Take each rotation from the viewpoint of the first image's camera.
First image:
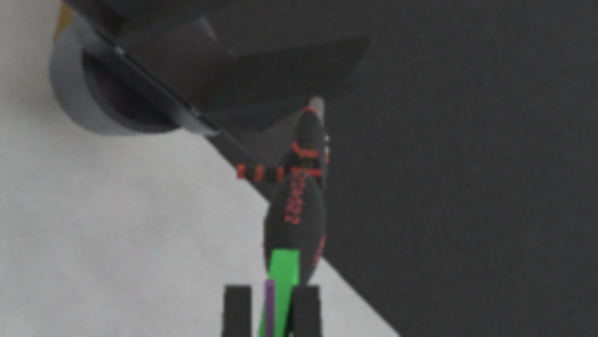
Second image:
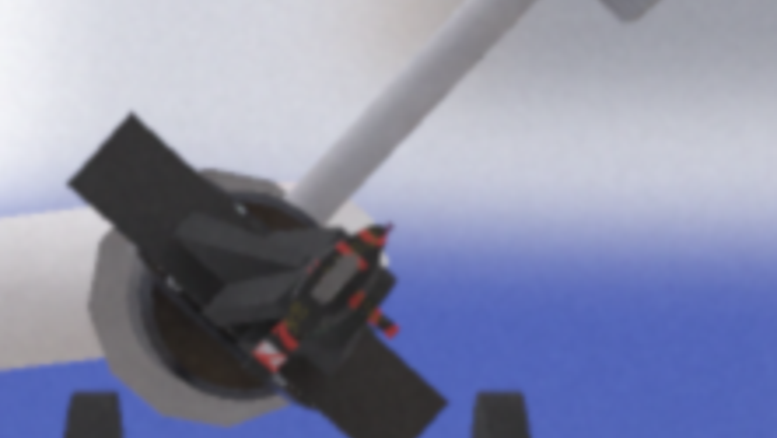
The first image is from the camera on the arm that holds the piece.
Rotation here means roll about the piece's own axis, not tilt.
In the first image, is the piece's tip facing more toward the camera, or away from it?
away
